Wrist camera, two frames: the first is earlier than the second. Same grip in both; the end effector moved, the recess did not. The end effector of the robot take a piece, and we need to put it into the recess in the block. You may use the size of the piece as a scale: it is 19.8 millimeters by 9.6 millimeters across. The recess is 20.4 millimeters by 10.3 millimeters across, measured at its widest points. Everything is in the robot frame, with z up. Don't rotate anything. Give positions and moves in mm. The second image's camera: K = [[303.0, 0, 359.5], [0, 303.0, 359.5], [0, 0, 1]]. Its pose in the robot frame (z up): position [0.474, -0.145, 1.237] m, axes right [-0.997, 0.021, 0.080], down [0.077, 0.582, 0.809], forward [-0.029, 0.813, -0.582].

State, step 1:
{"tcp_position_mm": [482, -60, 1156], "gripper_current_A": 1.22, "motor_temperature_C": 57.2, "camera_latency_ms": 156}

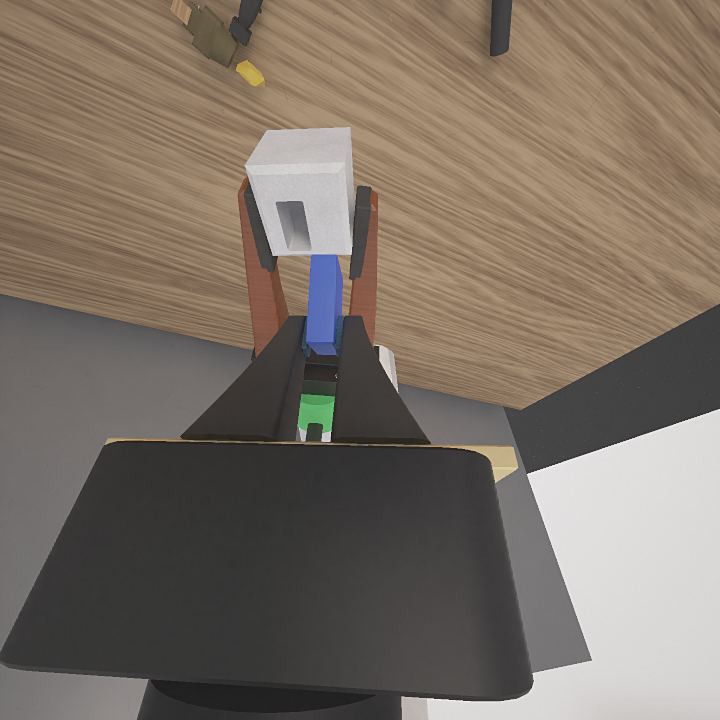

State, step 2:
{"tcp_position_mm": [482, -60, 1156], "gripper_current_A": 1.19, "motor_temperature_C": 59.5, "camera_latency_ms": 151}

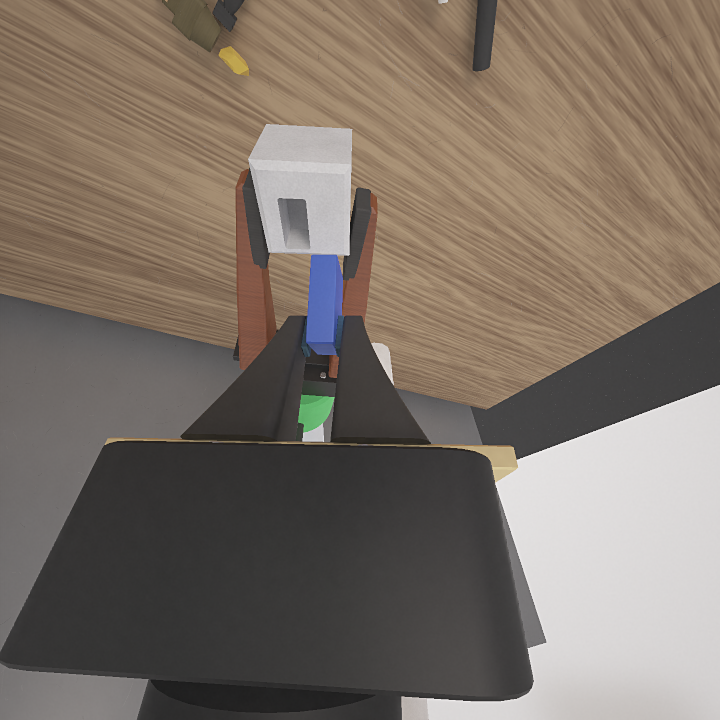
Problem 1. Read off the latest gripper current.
1.19 A
